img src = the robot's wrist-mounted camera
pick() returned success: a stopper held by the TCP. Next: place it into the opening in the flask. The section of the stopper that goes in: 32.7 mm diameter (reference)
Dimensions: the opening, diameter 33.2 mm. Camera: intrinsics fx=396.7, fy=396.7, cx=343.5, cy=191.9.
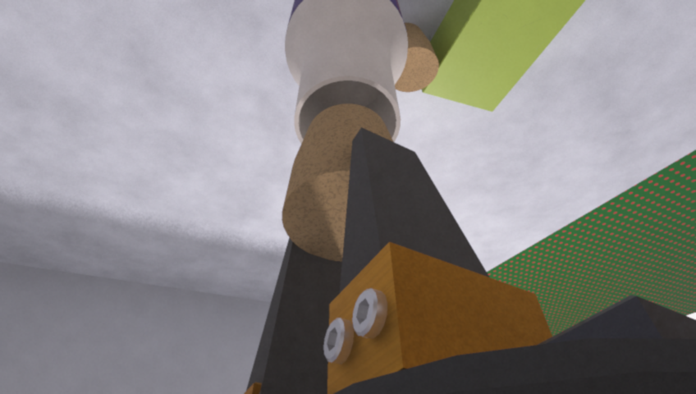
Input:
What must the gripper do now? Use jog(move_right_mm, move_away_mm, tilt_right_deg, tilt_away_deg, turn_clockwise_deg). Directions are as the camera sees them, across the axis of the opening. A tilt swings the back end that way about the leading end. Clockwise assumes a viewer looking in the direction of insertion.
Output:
jog(0.0, 0.0, 0, 0, 0)
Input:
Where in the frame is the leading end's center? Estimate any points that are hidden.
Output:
(347, 139)
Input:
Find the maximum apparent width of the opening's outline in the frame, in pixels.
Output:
98 px
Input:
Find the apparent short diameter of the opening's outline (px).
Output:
82 px
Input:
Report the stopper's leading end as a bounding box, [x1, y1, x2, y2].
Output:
[307, 103, 387, 169]
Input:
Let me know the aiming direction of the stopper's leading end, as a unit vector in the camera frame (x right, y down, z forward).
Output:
[0.00, -0.69, 0.73]
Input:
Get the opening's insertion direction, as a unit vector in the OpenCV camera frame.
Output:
[0.00, -0.69, 0.73]
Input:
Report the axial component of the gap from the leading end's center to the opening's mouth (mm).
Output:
8.1 mm
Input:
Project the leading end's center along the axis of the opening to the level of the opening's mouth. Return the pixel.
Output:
(347, 125)
